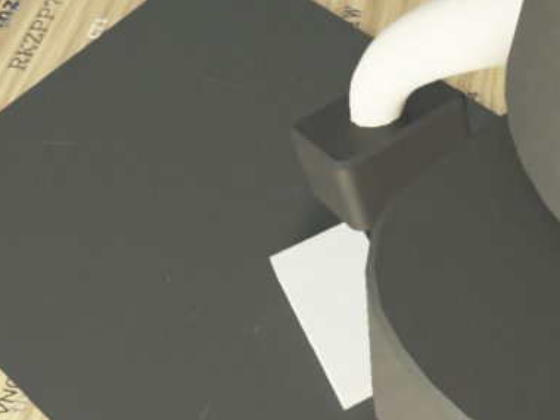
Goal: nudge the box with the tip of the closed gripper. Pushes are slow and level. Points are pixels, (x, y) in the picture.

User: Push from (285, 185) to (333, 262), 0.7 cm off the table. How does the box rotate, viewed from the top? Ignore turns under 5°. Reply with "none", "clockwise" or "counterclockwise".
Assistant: none
